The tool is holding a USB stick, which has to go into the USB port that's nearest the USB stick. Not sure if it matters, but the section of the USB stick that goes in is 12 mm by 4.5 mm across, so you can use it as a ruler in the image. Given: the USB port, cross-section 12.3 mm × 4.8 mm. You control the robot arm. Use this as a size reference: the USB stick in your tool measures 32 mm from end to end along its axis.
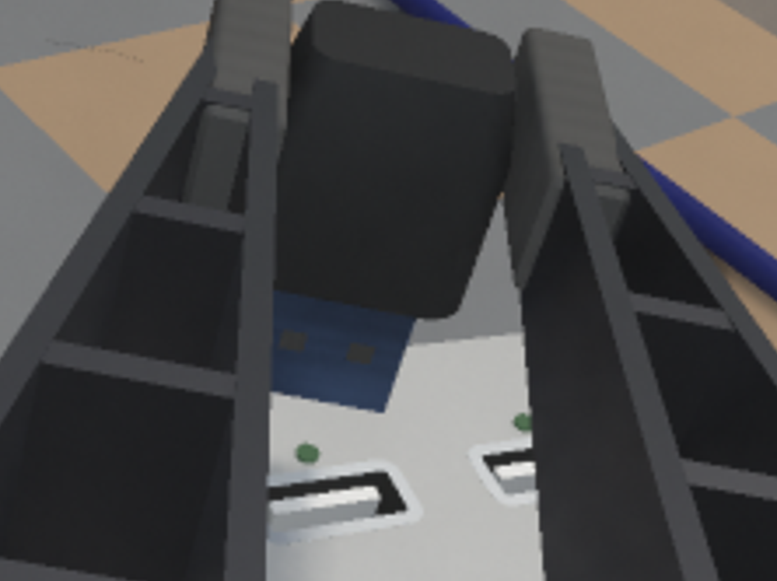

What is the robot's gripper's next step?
Twist the USB stick 24° counterclockwise, as seen from its tail end. Shift the USB stick 4.4 mm right and 2.5 mm towards the camera. Then slide it straight in.
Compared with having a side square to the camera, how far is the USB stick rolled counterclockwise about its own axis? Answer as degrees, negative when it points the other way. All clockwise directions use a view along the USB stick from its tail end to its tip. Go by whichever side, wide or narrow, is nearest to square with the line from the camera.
10
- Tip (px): (310, 383)
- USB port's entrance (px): (331, 500)
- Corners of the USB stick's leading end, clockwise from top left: (237, 350), (383, 378), (384, 416), (234, 387)
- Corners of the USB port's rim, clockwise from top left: (251, 489), (385, 469), (410, 511), (273, 533)
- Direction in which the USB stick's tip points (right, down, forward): [-0.23, 0.81, 0.53]
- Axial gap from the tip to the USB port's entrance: 8.9 mm
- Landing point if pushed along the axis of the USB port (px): (286, 463)
